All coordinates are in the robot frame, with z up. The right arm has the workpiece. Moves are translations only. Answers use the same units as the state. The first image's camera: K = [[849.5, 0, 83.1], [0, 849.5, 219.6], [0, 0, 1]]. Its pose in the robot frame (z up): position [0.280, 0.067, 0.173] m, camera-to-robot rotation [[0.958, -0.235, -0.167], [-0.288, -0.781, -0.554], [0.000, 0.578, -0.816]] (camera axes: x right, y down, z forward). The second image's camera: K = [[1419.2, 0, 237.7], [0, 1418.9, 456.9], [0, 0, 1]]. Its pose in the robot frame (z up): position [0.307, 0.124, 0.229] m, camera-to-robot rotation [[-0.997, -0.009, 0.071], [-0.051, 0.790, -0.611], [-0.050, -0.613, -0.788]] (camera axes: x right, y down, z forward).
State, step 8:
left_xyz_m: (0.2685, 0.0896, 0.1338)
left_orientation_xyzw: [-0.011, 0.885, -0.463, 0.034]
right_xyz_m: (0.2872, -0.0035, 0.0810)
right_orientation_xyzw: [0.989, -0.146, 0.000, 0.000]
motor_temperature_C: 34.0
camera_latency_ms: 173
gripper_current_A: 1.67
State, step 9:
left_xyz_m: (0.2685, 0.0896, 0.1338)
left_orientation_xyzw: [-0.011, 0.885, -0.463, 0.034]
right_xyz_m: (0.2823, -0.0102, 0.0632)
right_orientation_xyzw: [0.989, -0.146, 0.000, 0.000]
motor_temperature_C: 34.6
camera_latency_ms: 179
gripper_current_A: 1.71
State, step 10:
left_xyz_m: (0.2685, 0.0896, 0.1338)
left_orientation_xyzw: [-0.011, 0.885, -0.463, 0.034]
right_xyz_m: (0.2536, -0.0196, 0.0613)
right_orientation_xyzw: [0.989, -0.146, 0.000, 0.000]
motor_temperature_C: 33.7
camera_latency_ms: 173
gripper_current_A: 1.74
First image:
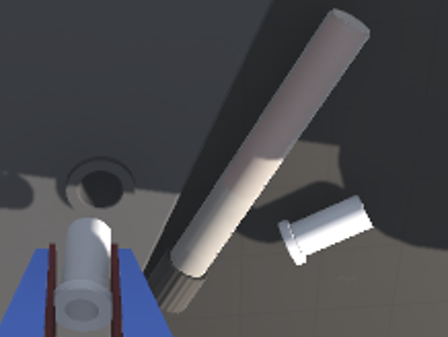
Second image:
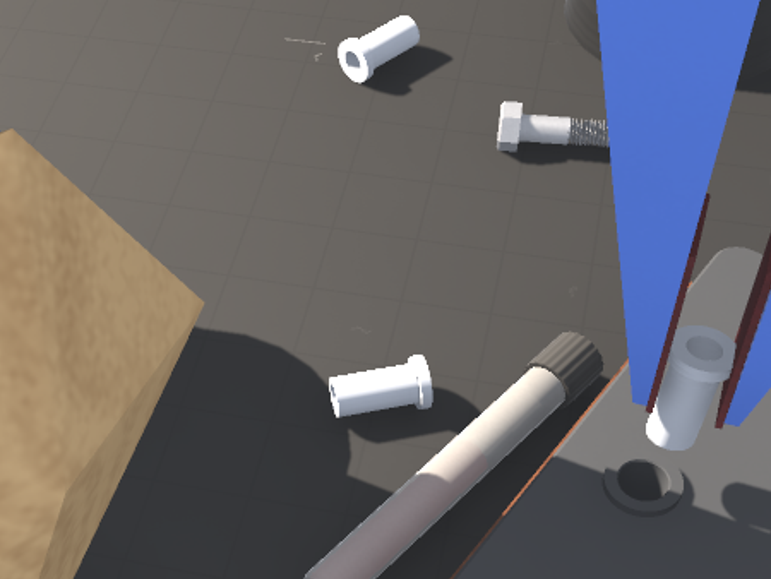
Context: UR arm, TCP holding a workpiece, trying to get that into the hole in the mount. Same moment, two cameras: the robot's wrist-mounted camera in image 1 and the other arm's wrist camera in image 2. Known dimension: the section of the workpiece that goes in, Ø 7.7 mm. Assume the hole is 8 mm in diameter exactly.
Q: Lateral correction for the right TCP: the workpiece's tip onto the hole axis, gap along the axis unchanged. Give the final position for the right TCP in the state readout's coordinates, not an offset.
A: (0.2566, -0.0168, 0.0613)

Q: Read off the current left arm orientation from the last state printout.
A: [-0.011, 0.885, -0.463, 0.034]

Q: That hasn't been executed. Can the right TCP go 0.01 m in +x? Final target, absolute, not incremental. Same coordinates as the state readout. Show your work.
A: Now at (0.2536, -0.0196, 0.0613)
Move by (0.0100, 0.0000, 0.0000)
x: 0.2536 + 0.0100 = 0.2636
y: -0.0196 + 0.0000 = -0.0196
z: 0.0613 + 0.0000 = 0.0613
Final answer: (0.2636, -0.0196, 0.0613)
